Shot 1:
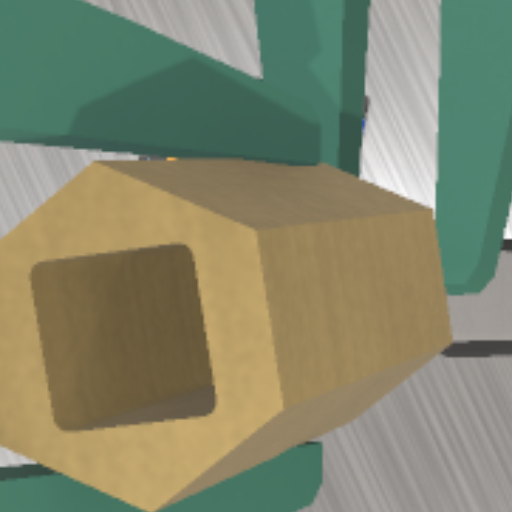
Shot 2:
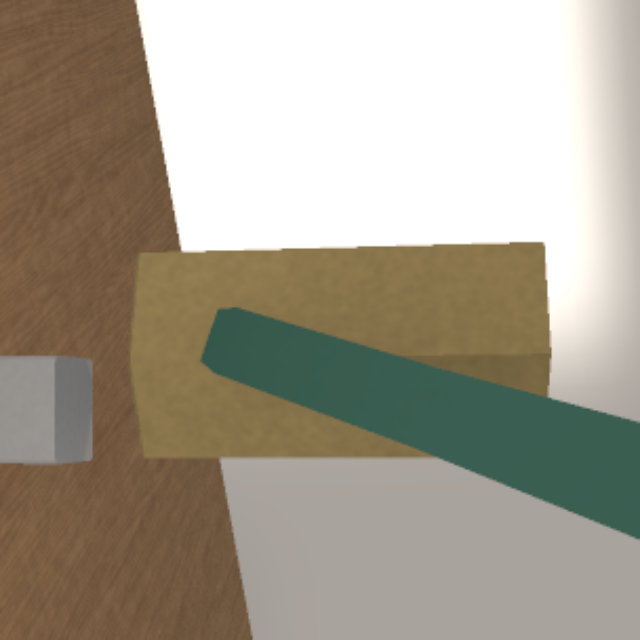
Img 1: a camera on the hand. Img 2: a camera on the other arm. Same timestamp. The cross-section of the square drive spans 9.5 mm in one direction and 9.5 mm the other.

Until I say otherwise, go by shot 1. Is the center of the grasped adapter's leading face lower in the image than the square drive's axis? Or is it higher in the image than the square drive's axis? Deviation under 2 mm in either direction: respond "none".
none
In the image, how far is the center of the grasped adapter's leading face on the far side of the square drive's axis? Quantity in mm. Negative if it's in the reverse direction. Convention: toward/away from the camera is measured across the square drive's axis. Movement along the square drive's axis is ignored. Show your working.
Shot 1: leading end at (333, 290), square drive at (303, 280)
Shot 2: leading end at (150, 353), square drive at (74, 409)
Let g be the gap along the axis, d the offset away from shot 1's camera, and s the offset downward in shot 1
s ≈ 0.6 mm
In shot 1 it looks -2.3 mm out along the axis: 0.37 g + 0.93 d = -2.3
In shot 2 it looks 6.7 mm out along the axis: 0.93 g - 0.04 d + 0.35 s = 6.7
Solving: g = 6.8 mm, d = -5.2 mm
Answer: -5.2
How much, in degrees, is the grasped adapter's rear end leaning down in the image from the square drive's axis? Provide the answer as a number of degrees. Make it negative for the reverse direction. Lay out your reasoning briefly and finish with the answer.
Leading end at (333, 290)
30 mm back along its center line: (150, 332)
If it were straight, that would be at (145, 273)
The difference has a component of 57.8 px down in the image
At about 17.05 px/mm, that's 57.8 / 17.05 = 3.4 mm
Its rear end leans asin(3.4 / 30) = 7° that way, so its leading end points up in the image
Answer: 7
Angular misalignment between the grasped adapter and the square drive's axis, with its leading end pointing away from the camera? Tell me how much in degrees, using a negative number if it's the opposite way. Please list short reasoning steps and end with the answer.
If it were straight, the grasped adapter would be seen about 21° from end-on
It's seen about 21° from end-on
Its rear end leans 21 - 21 = 0°
Answer: 0
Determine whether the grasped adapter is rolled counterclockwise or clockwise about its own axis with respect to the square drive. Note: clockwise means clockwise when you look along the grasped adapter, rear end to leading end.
Counterclockwise
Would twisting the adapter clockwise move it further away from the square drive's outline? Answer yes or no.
No
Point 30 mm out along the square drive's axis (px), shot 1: (120, 262)
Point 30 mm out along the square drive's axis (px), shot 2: (411, 409)
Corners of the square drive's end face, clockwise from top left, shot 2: (55, 354), (92, 359), (92, 460), (55, 464)
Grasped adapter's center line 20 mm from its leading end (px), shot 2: (376, 350)
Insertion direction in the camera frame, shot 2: [-0.96, 0.00, 0.30]
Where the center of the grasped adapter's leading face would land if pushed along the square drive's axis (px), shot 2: (79, 354)
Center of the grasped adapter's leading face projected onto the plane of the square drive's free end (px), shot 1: (364, 292)
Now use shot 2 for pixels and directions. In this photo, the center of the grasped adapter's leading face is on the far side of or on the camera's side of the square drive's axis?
Far side
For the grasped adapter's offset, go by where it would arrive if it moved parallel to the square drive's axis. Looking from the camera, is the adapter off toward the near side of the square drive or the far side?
Far side
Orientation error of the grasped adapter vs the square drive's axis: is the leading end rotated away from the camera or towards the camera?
Towards
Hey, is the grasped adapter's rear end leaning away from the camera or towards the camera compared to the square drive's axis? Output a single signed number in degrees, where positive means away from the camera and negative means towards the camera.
7
